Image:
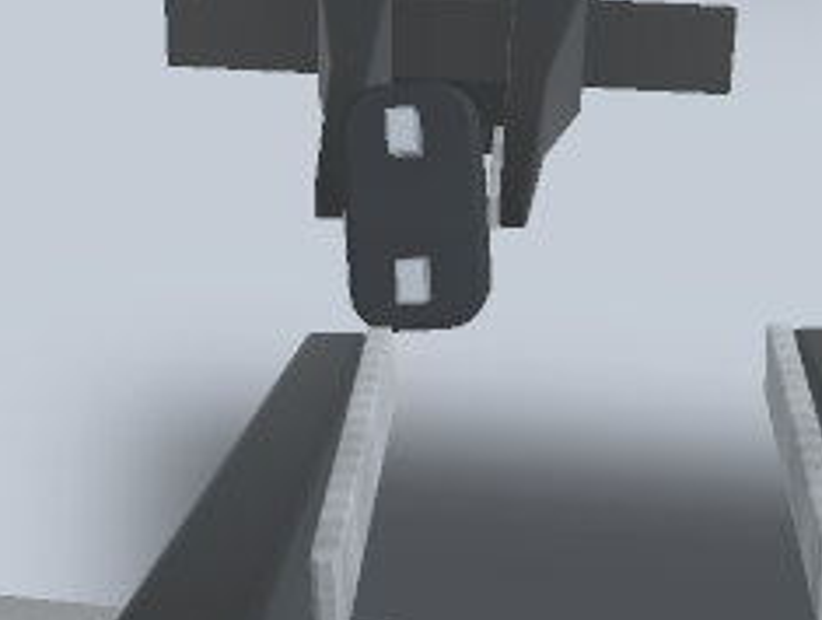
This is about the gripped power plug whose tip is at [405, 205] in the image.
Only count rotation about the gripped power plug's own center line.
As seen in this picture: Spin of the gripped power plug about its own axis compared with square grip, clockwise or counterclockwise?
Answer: Counterclockwise
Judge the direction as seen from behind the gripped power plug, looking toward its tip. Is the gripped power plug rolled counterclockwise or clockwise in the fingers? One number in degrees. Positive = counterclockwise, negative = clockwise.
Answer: -6
